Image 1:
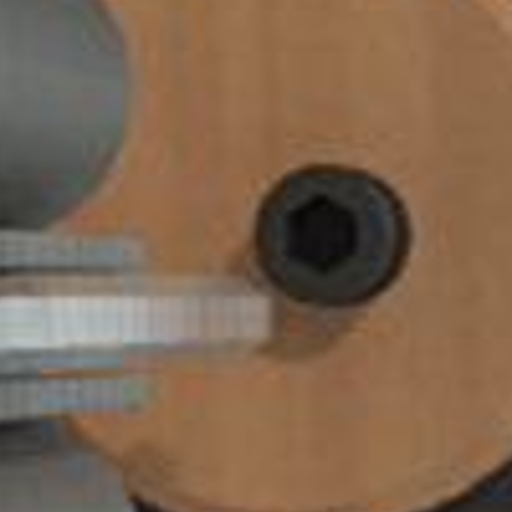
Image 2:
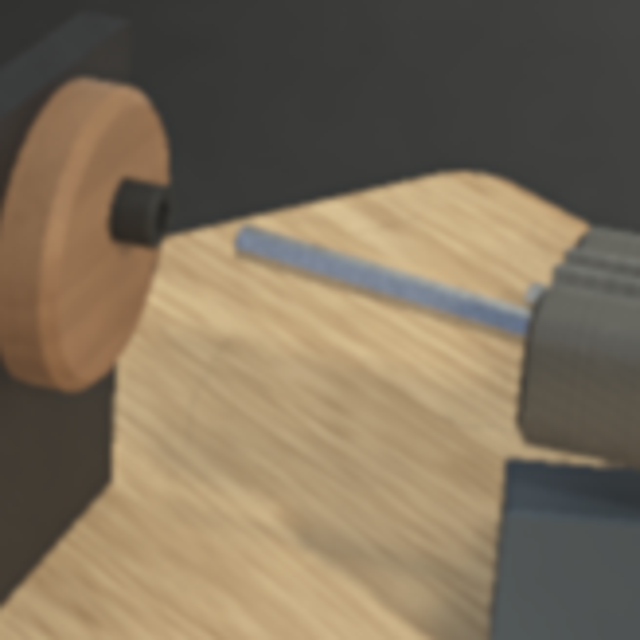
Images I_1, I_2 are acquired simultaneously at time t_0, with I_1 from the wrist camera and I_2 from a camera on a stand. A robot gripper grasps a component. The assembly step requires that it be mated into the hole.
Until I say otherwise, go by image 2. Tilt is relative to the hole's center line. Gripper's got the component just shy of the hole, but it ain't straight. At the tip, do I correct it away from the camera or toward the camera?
Away
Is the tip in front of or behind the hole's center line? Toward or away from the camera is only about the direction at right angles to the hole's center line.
behind
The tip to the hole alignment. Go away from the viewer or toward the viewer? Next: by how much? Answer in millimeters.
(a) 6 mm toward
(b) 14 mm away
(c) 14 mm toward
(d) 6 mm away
a
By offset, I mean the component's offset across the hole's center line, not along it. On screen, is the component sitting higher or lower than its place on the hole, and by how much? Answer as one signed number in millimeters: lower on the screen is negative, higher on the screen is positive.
-1 mm
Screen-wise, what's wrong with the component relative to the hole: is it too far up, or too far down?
It's too far down on the screen.
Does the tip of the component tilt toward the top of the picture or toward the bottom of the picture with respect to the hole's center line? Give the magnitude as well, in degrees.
up, 5.4 deg
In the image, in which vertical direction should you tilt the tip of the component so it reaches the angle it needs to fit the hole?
Down
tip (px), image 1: (236, 317)
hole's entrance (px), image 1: (321, 234)
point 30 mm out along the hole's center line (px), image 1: (199, 222)
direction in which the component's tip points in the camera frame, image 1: [0.43, 0.01, 0.90]
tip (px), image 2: (238, 240)
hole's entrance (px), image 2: (162, 217)
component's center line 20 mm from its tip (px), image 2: (377, 282)
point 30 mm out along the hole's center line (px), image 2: (375, 260)
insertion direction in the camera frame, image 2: [-0.95, -0.18, 0.25]
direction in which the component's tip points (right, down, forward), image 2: [-0.94, -0.27, 0.21]
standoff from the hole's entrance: 9 mm
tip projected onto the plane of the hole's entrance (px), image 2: (174, 227)
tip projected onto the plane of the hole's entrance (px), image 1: (272, 316)
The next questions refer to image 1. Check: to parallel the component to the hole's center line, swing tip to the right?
no
